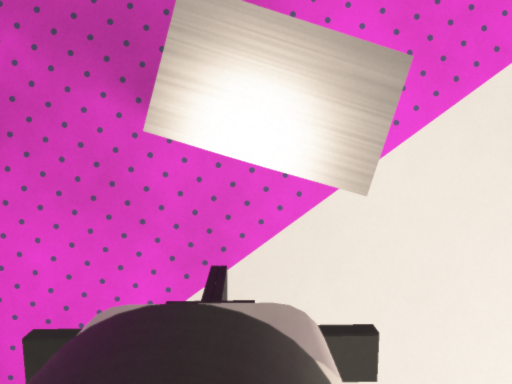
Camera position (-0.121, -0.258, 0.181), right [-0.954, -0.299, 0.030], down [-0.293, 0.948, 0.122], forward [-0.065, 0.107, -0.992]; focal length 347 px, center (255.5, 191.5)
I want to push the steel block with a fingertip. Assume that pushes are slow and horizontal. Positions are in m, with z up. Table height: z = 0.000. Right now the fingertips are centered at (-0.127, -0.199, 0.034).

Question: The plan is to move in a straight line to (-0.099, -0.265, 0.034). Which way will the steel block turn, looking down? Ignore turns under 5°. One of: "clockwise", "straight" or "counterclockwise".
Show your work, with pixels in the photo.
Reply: The push goes from (219, 281) to (200, 116).
In the photo, it goes mostly up.
The center of mass is at (270, 107).
The push's line passes left of the center of mass.
Pushing up, left of the center of mass, turns it clockwise.
Answer: clockwise

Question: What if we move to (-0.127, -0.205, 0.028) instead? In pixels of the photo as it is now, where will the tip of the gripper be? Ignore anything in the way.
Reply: (223, 265)

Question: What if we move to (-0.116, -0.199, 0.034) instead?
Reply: (194, 274)
